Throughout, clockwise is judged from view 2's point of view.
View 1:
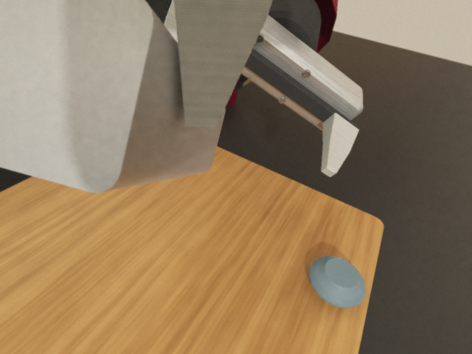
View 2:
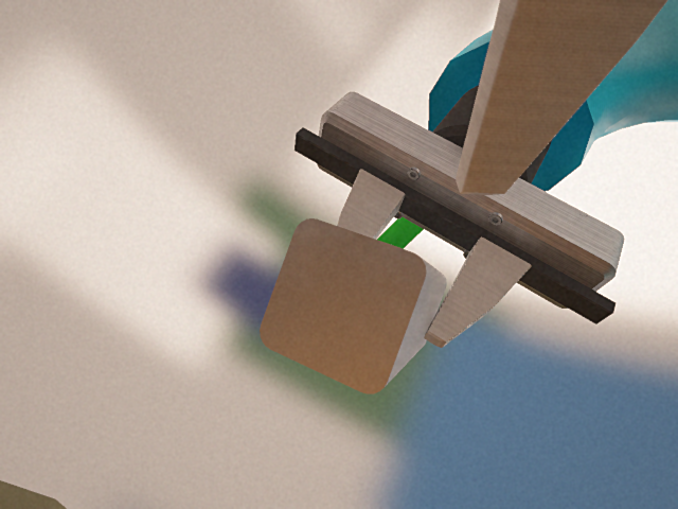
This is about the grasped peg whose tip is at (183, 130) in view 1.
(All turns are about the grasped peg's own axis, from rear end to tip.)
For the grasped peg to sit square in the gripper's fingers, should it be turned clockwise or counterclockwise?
clockwise

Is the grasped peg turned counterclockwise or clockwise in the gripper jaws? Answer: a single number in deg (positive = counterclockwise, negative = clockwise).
11

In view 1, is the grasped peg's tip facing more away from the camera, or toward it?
away
